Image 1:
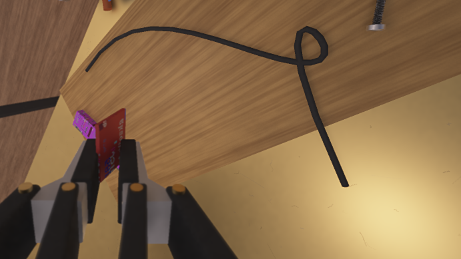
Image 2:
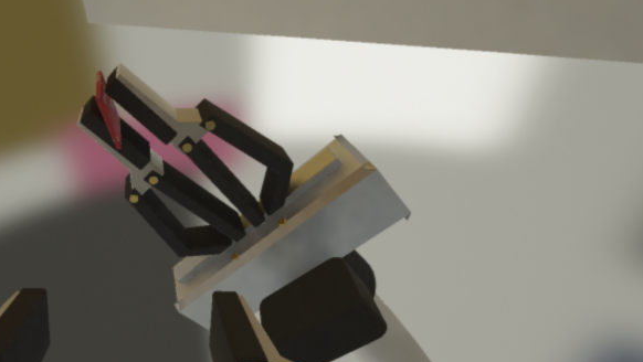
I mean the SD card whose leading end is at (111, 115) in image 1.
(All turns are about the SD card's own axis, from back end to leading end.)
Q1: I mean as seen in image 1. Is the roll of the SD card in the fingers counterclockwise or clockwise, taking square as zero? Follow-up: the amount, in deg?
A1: Clockwise, 29.7 degrees
